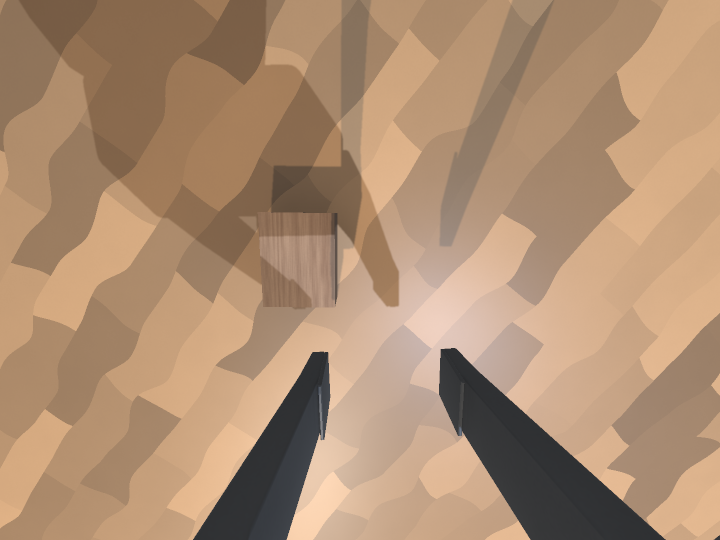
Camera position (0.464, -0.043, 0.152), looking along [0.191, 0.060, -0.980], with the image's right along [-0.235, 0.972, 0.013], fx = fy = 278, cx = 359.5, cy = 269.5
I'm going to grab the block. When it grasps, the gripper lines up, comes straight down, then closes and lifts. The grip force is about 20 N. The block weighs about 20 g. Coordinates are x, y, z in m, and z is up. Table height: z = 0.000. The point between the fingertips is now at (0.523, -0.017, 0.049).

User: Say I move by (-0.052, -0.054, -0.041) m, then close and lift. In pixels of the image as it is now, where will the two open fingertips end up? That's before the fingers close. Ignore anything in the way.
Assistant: (253, 215) and (342, 213)

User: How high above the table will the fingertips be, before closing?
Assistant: 0.009 m

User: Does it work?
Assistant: Yes

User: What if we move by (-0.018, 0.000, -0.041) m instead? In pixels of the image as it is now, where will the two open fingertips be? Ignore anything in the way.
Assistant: (343, 302) and (426, 300)

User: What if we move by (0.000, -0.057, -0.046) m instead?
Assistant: (236, 306) and (317, 304)

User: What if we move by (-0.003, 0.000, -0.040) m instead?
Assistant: (337, 328) and (419, 326)

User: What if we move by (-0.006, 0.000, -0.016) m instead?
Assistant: (335, 343) and (432, 340)
